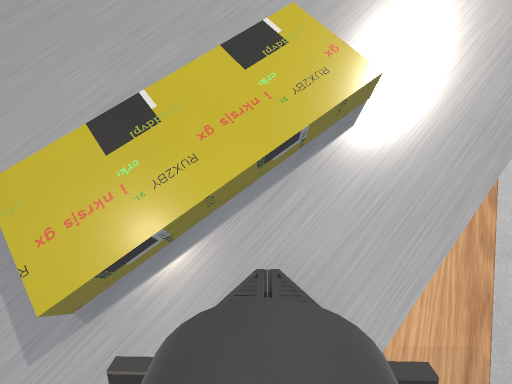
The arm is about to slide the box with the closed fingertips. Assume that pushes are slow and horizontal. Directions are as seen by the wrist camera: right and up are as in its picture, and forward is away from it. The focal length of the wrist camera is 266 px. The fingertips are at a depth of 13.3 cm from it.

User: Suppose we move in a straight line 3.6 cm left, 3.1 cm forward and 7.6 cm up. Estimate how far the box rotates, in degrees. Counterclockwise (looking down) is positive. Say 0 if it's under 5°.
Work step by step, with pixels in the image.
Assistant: The push goes from (267, 283) to (206, 143).
In the image, it goes mostly up.
The center of mass is at (198, 135). Projected to the push's height, it's at (200, 139).
The push's line passes through the center of mass.
Pushing up, through the center of mass, slides it with almost no turn.
Answer: 0

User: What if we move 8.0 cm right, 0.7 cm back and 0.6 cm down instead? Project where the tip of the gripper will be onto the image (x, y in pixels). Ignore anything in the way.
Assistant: (436, 300)
